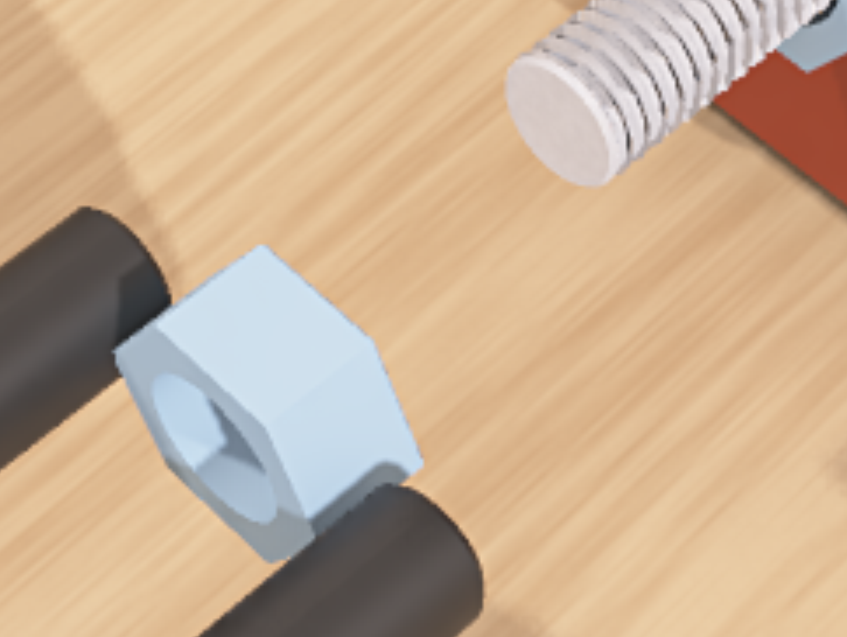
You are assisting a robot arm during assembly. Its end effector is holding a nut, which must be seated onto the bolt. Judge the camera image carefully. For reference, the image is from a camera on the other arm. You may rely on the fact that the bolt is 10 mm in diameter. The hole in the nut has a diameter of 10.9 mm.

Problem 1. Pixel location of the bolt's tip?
(556, 125)
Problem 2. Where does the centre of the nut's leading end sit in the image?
(318, 365)
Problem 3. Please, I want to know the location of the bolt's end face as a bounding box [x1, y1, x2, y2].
[502, 60, 612, 189]
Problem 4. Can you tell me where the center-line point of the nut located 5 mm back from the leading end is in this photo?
(257, 414)
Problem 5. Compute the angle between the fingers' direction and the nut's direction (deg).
0°
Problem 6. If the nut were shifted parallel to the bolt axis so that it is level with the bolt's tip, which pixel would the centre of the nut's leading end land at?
(587, 151)
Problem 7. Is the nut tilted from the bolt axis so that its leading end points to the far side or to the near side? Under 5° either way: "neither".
neither
